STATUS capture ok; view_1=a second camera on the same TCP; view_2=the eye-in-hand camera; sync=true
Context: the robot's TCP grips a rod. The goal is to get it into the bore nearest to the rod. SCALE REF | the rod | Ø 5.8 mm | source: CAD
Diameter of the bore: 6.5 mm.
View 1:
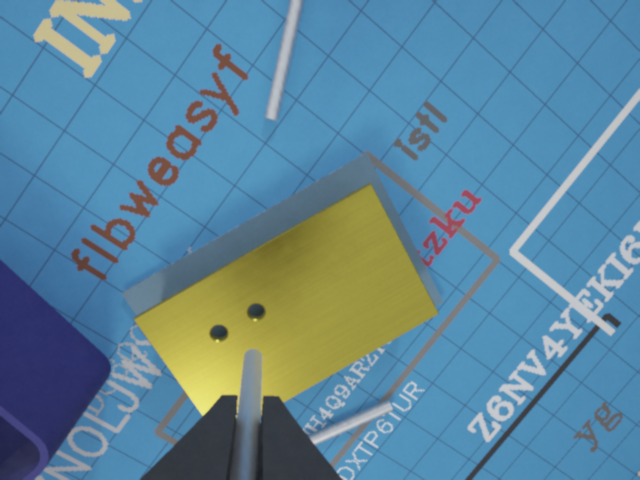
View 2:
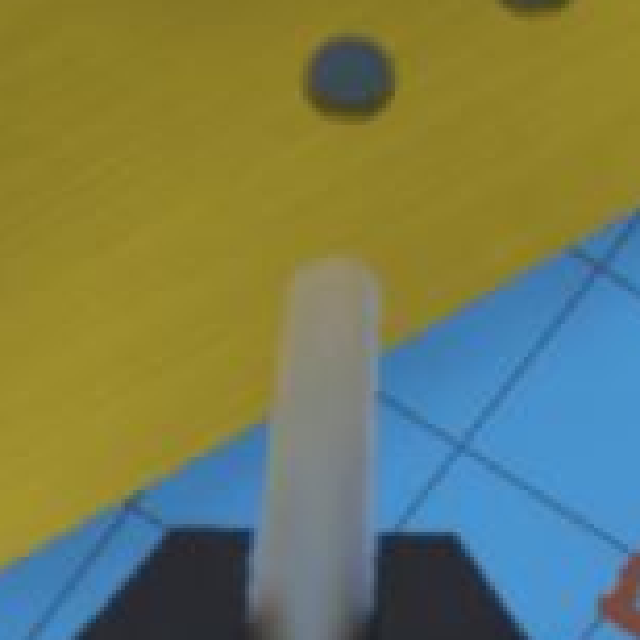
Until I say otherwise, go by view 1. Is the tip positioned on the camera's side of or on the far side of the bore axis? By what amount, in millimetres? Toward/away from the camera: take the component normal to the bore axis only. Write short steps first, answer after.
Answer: View 1: tip at (253, 357), bore at (256, 311)
View 2: tip at (333, 298), bore at (349, 79)
Let g be the gap along the axis, d the offset away from view 1's camera, and s the offset to the right in view 1
s ≈ 0.0 mm
In view 1 it looks 14.1 mm out along the axis: 0.35 g + 0.94 d = 14.1
In view 2 it looks 13.7 mm out along the axis: 0.35 g - 0.94 d = 13.7
Solving: g = 39.7 mm, d = 0.2 mm
Answer: far side, 0.2 mm
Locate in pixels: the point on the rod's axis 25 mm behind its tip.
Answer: (250, 400)
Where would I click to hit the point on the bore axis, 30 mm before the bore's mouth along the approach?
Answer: (254, 343)
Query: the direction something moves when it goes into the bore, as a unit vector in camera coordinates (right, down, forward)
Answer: [-0.11, -0.20, 0.97]
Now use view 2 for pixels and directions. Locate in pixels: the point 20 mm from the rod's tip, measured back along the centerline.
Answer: (321, 464)
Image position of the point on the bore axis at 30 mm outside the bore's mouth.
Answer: (338, 235)
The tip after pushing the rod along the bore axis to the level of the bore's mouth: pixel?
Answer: (349, 78)
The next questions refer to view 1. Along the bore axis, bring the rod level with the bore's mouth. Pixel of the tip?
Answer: (256, 312)
